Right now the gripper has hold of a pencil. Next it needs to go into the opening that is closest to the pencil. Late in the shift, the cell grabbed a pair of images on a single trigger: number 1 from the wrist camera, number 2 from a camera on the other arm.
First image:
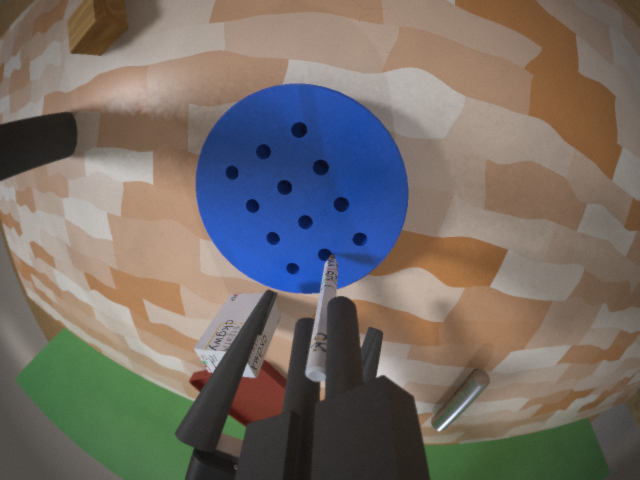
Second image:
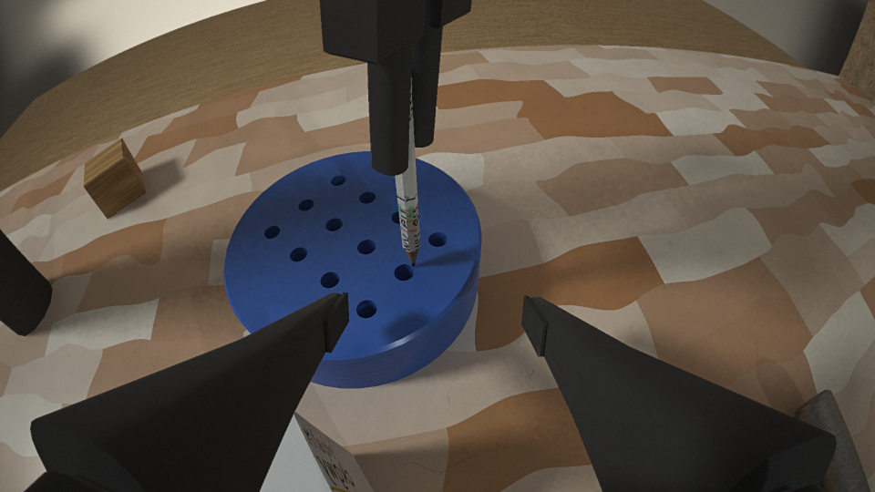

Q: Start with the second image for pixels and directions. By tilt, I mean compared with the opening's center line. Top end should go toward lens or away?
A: toward
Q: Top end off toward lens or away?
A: away
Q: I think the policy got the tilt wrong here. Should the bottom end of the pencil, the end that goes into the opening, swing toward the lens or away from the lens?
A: away
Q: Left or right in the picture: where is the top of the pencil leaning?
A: Right
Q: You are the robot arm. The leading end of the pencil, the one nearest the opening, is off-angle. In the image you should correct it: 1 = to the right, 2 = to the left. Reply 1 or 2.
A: 1
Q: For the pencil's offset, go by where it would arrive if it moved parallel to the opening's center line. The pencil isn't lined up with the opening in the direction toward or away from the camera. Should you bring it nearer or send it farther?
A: Nearer
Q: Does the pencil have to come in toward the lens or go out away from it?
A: in
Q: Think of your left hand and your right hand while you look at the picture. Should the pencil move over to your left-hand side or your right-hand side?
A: It should move over to the left-hand side.
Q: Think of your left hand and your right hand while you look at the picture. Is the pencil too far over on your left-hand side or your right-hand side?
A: It's too far over on the right-hand side.
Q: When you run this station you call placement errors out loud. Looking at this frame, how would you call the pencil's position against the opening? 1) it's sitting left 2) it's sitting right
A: 2
